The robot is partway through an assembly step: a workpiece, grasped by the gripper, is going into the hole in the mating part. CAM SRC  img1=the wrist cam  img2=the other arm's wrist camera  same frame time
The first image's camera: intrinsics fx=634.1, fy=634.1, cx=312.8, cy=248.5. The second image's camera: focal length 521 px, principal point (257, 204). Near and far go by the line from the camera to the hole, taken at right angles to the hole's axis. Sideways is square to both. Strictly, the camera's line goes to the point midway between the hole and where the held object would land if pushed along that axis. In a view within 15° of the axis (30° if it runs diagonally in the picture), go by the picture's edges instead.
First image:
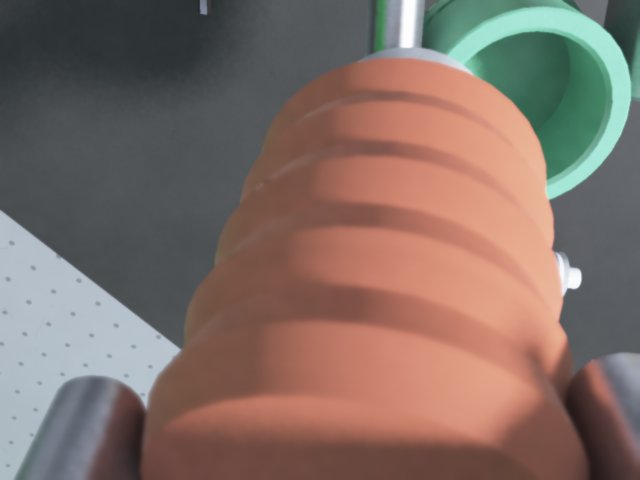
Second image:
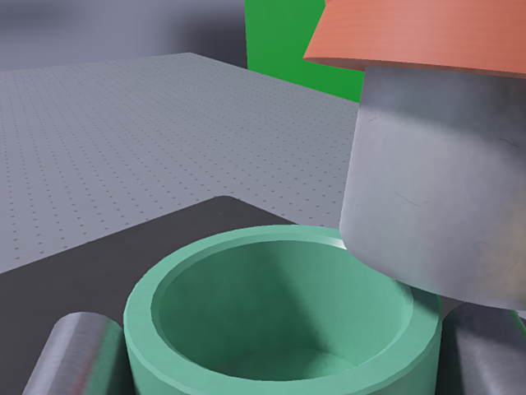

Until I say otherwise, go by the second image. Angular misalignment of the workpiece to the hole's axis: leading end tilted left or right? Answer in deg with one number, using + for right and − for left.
-8
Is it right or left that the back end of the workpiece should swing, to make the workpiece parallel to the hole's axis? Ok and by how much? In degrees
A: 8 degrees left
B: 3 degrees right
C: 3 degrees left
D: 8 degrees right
A
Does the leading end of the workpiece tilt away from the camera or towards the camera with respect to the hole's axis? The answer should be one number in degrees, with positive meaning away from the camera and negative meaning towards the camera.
-12
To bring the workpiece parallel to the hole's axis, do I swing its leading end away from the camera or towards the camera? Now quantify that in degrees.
12 degrees away
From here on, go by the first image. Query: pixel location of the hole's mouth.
(522, 116)
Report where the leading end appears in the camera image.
(407, 121)
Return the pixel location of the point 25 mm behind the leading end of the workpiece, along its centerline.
(393, 209)
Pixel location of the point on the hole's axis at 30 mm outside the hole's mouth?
(579, 193)
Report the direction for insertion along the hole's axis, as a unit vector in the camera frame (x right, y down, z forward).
[0.01, -0.54, 0.84]
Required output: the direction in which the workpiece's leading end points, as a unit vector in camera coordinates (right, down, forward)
[0.19, -0.66, 0.73]
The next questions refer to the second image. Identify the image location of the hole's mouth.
(280, 290)
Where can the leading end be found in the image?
(458, 259)
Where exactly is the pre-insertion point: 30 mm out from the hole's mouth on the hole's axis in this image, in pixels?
(269, 34)
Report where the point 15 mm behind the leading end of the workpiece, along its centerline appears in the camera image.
(487, 133)
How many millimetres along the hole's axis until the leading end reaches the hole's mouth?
3 mm
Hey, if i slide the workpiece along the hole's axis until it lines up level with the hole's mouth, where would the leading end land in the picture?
(456, 284)
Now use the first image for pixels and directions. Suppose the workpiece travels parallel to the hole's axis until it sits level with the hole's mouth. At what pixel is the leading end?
(404, 114)
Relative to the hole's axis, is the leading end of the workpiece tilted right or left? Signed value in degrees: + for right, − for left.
14
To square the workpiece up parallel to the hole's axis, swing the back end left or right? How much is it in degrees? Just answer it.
14 degrees right
